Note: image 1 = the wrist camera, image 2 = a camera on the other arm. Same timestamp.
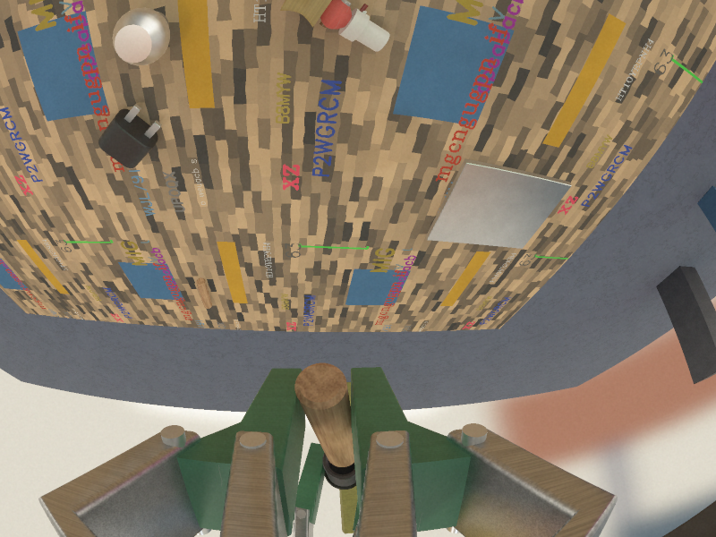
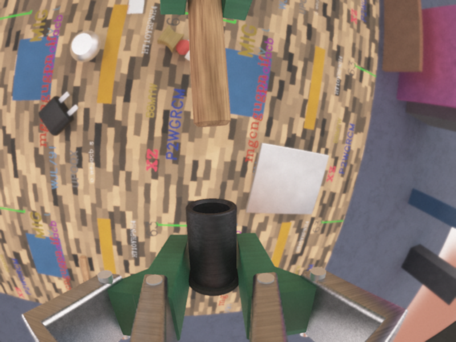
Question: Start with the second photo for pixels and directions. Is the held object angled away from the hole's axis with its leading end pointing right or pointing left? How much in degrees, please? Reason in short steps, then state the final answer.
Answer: Leading end at (212, 125)
30 mm back along its center line: (206, 40)
If it were straight, that would be at (212, 39)
The difference has a component of 5.7 px left
At about 2.96 px/mm, that's 5.7 / 2.96 = 1.9 mm
Its tail end leans asin(1.9 / 30) = 4° that way, so its leading end points right
=> right, 4°
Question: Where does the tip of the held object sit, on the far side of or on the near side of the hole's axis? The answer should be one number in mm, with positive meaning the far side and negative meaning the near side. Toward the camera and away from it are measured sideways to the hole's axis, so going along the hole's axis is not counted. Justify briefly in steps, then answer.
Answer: Leading end at (212, 125), hole at (211, 205)
Gap along the axis ≈ 27.9 mm
Pushed straight in, it lands at (213, 207)
Its miss has a component of 1.9 px to the near side
Scale that way ≈ 0.95 px/mm
Offset = 1.9 / 0.95 = 2.0 mm
=> -2.0
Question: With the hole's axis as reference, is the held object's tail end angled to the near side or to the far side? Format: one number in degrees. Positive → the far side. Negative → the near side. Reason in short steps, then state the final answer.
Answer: If it were straight, the held object would be seen about 91° from end-on
It's seen about 93° from end-on
Its tail end leans 93 - 91 = 2° to the far side, so its leading end points to the near side
=> 2
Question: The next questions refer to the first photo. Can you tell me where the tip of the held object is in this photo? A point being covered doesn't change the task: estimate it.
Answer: (342, 453)
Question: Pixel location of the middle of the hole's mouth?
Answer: (342, 460)
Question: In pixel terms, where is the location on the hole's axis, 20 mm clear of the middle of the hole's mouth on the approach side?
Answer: (341, 452)
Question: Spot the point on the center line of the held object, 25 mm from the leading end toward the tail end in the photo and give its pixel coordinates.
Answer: (336, 434)
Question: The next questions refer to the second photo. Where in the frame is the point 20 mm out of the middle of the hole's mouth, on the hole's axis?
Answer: (209, 149)
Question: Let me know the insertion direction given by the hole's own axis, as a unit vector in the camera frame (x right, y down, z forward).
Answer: [0.01, 0.98, 0.19]
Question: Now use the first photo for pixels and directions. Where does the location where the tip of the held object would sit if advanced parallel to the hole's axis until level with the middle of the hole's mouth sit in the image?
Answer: (344, 464)
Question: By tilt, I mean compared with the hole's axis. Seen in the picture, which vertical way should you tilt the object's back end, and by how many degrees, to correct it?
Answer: Down, 3°
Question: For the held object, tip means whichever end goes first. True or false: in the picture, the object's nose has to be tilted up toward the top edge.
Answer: True
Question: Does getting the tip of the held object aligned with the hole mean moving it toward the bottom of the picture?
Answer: no
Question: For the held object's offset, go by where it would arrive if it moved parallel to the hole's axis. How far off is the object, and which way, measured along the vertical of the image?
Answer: 2.1 mm toward the bottom
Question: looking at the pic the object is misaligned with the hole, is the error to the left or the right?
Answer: to the right
